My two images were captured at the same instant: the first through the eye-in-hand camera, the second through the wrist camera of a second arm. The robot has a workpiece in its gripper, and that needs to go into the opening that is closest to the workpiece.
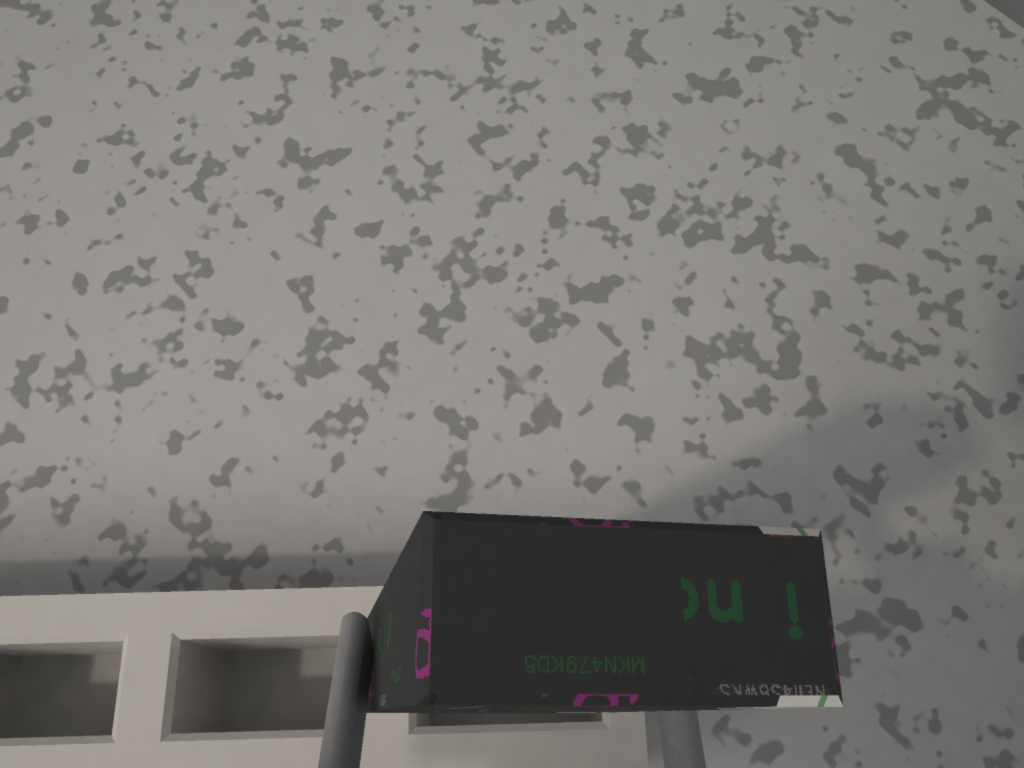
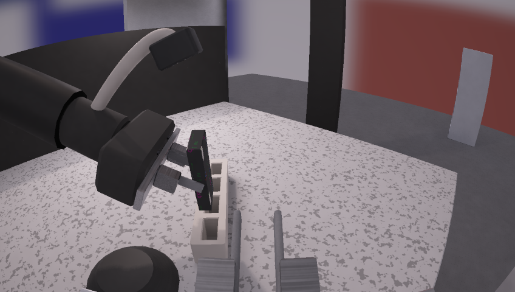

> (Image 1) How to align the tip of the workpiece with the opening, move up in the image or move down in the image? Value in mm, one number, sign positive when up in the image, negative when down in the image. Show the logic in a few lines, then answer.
Tip at (465, 667), opening at (508, 676)
Gap along the axis ≈ 35.6 mm
Pushed straight in, it lands at (475, 678)
Its miss has a component of 2.1 px down in the image
Scale that way ≈ 5.57 px/mm
Offset = 2.1 / 5.57 = 0.4 mm
Answer: 0.4
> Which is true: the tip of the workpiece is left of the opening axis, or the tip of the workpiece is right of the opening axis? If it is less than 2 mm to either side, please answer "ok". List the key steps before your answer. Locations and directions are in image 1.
Tip at (465, 667), opening at (508, 676)
Gap along the axis ≈ 35.6 mm
Pushed straight in, it lands at (475, 678)
Its miss has a component of 33.3 px left
Scale that way ≈ 5.29 px/mm
Offset = 33.3 / 5.29 = 6.3 mm
Answer: Left
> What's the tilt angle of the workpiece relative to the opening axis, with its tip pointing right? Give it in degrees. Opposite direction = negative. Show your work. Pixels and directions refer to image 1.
Tip at (465, 667)
50 mm back along its center line: (545, 640)
If it were straight, that would be at (440, 639)
The difference has a component of 104.6 px right
At about 10.16 px/mm, that's 104.6 / 10.16 = 10.3 mm
Its tail end leans asin(10.3 / 50) = 12° that way, so its tip points left
Answer: -12
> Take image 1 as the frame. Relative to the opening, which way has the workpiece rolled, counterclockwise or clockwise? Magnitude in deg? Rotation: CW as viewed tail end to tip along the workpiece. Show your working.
Across its tip, its midline runs from (465, 708) to (466, 628)
Matched to the opening, that would run from (466, 708) to (465, 628)
So it's rolled about 2° clockwise
Answer: 2° clockwise
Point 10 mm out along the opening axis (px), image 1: (508, 673)
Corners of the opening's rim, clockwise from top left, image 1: (416, 632), (597, 627), (603, 721), (415, 726)
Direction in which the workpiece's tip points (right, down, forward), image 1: [-0.21, 0.35, 0.91]
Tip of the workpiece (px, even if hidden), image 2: (206, 199)
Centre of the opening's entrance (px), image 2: (210, 228)
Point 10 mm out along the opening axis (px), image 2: (209, 221)
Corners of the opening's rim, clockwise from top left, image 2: (203, 218), (218, 218), (217, 239), (201, 239)
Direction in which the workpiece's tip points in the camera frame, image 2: [-0.01, 0.81, 0.59]
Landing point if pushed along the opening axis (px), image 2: (210, 224)
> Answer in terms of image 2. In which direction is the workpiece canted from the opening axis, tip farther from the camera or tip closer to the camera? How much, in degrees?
12° farther
